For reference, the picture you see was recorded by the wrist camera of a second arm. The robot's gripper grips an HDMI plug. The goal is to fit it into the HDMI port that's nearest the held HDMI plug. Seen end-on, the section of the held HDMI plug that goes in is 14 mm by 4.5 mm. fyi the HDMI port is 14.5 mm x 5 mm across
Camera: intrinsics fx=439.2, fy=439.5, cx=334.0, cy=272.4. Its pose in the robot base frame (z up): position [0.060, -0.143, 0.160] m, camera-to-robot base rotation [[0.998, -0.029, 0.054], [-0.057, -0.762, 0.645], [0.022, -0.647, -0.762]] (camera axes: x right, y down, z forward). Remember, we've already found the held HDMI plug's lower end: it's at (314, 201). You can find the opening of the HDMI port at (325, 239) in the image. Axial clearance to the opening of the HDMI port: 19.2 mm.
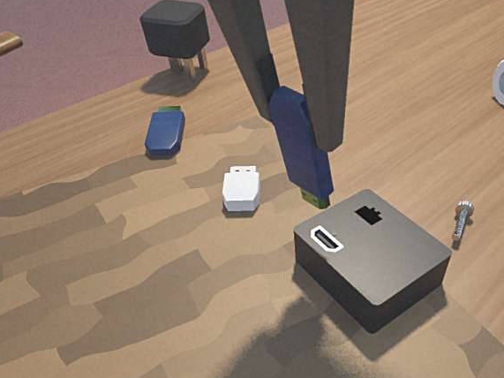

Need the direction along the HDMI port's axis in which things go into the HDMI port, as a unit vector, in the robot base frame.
[0.00, 0.00, -1.00]
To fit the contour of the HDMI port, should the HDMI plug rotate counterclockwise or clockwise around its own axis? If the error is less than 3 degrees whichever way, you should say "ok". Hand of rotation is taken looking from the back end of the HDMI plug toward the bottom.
clockwise
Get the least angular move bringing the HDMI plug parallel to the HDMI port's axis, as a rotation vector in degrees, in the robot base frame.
[-6, 8, 0]
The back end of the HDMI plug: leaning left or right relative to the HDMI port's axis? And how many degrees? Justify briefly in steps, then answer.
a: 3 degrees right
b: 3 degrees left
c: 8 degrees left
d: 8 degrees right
Bottom at (314, 201)
30 mm back along its center line: (301, 143)
If it were straight, that would be at (313, 137)
The difference has a component of 11.9 px left
At about 2.77 px/mm, that's 11.9 / 2.77 = 4.3 mm
Its back end leans asin(4.3 / 30) = 8° that way, so its bottom points right
So: c
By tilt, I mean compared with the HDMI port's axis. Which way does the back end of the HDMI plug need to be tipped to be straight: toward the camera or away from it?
The back end needs to be tipped away from the camera.
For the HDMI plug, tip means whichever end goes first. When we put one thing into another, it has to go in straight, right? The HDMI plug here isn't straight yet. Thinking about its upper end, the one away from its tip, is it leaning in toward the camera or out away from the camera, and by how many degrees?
In toward the camera, 6 degrees.
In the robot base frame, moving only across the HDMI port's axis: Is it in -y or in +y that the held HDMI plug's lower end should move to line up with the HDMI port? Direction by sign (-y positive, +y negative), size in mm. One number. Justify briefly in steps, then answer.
Move right ≈ 4.4 mm, along [1.00, -0.03, 0.00]
Move away from the camera ≈ -3.5 mm, along [0.03, 1.00, 0.00]
y: 4.4 × -0.03 + -3.5 × 1.0 = -3.6 mm
So: 3.6
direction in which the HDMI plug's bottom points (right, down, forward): [0.12, 0.56, 0.82]
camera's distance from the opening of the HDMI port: 19.6 cm
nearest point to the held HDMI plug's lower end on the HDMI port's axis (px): (325, 206)
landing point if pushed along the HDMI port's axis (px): (315, 234)
